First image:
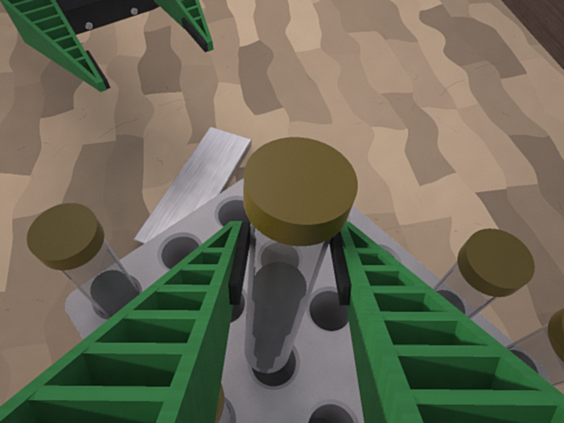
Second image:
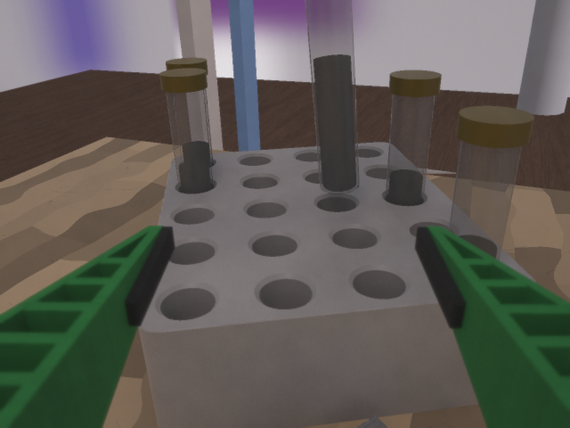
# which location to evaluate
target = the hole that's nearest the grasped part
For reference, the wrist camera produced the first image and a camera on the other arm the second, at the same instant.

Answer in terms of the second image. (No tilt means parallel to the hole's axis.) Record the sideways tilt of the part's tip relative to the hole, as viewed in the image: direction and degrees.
Right, 4.5°
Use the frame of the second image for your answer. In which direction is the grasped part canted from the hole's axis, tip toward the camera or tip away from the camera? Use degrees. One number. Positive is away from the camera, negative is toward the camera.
+1.1
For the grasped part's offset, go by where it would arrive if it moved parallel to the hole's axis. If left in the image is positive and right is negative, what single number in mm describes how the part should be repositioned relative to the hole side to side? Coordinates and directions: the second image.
+2 mm
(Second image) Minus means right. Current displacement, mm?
-2 mm
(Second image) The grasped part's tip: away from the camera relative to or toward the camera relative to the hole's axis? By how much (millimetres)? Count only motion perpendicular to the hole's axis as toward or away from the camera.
toward, 4 mm
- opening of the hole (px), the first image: (273, 361)
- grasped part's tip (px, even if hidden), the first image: (267, 349)
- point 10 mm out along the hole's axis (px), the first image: (274, 356)
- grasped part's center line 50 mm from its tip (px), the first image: (274, 310)
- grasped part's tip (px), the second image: (339, 186)
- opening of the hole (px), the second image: (336, 202)
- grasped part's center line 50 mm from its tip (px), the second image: (334, 101)
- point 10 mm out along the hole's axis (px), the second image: (336, 186)
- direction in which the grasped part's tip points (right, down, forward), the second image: [0.11, 0.89, 0.45]
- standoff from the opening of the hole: 12 mm
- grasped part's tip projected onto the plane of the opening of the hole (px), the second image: (339, 205)
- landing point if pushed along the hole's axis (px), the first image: (267, 355)
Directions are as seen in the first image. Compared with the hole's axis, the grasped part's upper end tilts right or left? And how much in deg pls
right, 3.5°
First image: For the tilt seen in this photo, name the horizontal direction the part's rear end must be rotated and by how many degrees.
Left, 3.5°
